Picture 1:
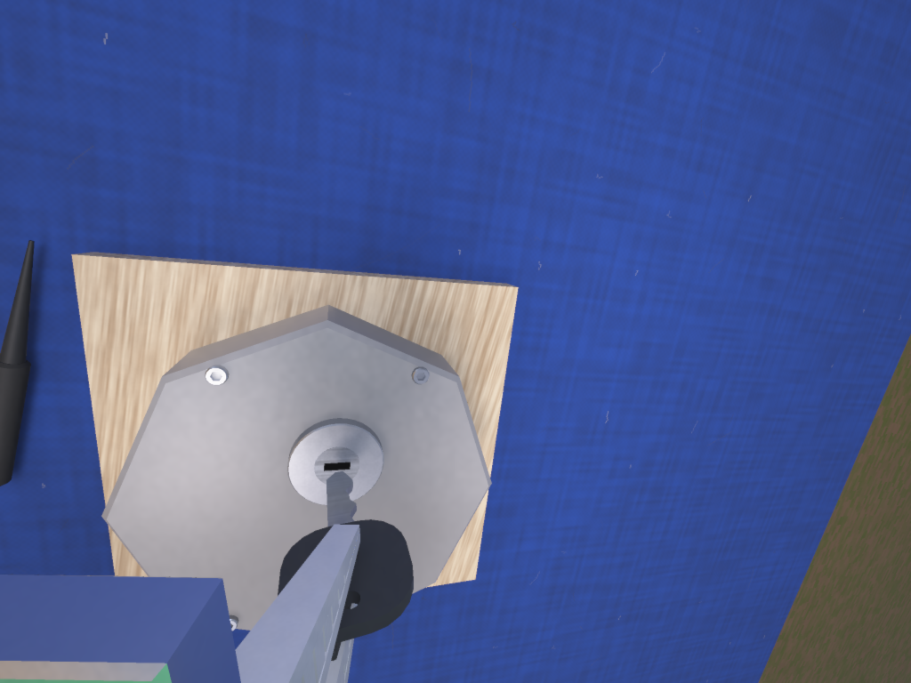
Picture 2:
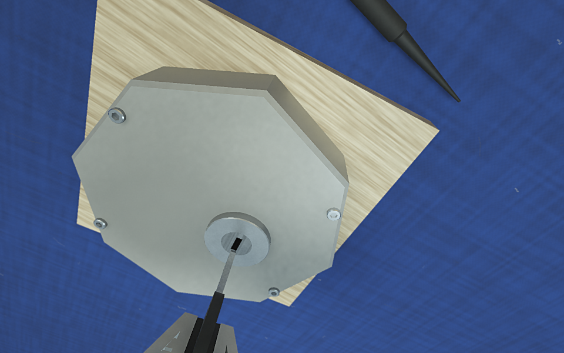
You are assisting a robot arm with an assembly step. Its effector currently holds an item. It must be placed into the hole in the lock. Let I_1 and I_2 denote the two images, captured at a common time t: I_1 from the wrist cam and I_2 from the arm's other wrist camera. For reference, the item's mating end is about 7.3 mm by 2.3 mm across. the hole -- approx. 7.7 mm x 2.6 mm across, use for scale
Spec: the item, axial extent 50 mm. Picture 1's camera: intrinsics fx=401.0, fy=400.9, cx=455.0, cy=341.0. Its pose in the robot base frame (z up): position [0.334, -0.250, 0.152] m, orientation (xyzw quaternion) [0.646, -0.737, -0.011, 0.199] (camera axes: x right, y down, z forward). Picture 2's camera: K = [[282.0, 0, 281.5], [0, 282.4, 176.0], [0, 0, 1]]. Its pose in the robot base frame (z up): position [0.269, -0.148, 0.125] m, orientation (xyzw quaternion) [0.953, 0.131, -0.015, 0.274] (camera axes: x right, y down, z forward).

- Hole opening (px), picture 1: (337, 466)
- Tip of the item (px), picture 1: (339, 475)
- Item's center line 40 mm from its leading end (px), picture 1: (348, 588)
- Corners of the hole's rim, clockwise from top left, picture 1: (324, 463), (350, 461), (350, 469), (323, 471)
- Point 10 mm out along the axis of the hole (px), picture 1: (337, 486)
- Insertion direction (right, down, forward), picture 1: [-0.28, -0.27, 0.92]
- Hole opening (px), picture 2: (236, 244)
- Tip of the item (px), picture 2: (232, 252)
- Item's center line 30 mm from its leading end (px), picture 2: (208, 323)
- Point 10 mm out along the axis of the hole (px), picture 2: (230, 262)
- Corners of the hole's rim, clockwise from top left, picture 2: (236, 237), (242, 239), (236, 250), (230, 248)
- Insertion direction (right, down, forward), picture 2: [0.10, -0.52, 0.85]
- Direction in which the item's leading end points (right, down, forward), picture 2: [0.12, -0.54, 0.83]
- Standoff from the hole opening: 4.2 mm
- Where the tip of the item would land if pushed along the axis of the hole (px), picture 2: (235, 244)
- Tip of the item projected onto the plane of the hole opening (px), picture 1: (339, 467)
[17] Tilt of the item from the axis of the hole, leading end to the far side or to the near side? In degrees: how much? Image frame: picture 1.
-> 0 degrees
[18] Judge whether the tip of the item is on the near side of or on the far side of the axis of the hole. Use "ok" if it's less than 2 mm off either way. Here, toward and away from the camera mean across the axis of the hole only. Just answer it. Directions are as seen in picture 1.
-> ok
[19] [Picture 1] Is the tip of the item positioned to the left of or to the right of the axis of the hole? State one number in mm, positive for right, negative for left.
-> 0.5
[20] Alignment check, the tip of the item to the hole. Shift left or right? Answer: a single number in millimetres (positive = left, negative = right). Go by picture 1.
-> 0.5
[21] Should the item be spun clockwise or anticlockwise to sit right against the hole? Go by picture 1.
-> clockwise
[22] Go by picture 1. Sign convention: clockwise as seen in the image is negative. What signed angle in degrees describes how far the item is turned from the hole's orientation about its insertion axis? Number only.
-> 5
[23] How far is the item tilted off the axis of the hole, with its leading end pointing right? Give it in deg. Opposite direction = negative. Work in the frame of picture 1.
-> -2
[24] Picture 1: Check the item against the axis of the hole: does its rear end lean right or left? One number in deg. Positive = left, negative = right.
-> -2
